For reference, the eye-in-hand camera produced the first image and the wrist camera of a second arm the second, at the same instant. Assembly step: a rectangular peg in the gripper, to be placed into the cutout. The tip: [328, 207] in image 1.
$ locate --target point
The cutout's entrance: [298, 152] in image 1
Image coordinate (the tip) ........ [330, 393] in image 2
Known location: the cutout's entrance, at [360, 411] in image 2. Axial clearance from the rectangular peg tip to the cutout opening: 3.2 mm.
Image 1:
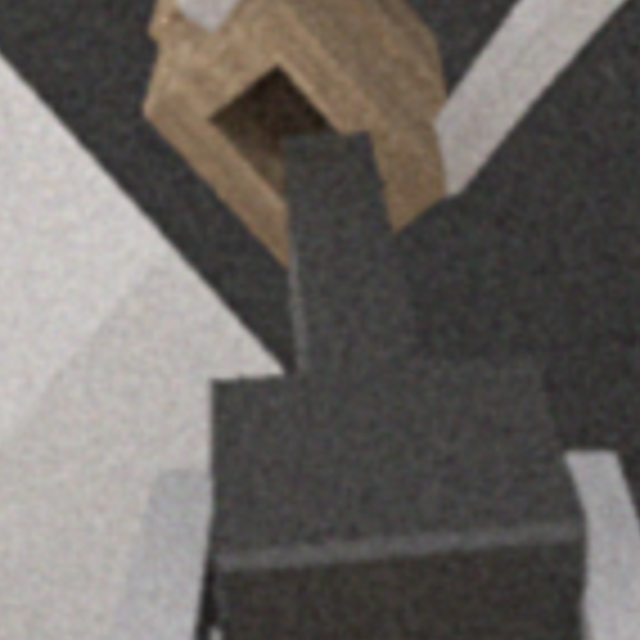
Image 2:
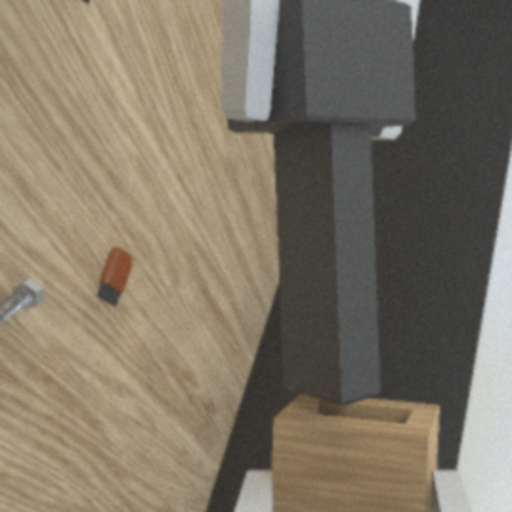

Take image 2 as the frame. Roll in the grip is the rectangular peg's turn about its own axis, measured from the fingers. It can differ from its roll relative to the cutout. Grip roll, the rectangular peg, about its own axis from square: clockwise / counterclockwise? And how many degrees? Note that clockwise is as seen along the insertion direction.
clockwise, 0.2 deg
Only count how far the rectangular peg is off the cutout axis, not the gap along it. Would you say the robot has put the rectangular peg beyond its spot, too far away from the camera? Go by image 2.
Yes
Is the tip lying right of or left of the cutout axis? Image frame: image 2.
left
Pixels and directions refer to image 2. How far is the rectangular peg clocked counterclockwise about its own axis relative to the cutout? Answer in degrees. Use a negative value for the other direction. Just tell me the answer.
-37.5
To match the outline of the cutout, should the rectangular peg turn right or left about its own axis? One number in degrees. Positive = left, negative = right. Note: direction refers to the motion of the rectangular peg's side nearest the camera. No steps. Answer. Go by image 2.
-37.5
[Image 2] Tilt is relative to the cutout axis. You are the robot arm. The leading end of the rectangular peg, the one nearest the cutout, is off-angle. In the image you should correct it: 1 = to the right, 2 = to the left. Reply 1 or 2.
2
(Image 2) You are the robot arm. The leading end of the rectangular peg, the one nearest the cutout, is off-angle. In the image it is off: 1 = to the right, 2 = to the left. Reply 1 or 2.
1
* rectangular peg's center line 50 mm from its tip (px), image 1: [365, 436]
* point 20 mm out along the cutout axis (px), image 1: [296, 219]
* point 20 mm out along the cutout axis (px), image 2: [364, 323]
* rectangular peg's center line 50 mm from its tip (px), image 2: [322, 173]
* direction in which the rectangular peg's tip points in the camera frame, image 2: [0.04, 1.00, 0.06]
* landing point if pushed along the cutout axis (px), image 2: [330, 407]
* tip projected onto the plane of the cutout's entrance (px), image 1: [328, 196]
